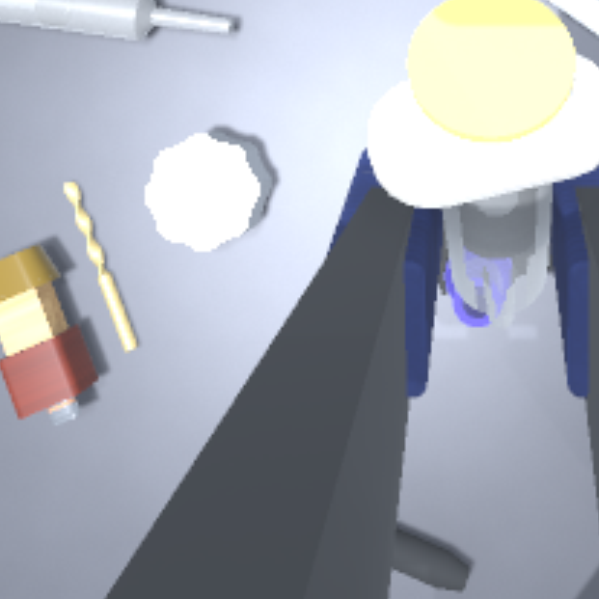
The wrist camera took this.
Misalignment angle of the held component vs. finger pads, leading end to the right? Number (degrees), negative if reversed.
+1

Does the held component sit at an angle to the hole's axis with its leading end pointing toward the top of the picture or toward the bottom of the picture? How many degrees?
down, 28 degrees

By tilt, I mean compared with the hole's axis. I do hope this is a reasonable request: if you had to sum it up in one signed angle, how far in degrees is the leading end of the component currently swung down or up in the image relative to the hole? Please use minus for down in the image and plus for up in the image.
-28°

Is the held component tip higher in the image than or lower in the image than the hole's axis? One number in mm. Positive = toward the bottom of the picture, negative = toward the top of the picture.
+0.4

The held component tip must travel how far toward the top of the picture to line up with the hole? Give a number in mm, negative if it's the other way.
+0.4
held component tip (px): x=500, y=316
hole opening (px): x=477, y=302
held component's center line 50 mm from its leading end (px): x=496, y=205
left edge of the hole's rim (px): x=461, y=302
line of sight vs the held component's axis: 17 degrees

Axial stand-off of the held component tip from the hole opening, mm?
Can't tell exactly when looking along the axis: probably 7 to 29 mm. A look from the side would help.
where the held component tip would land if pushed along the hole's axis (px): x=500, y=304
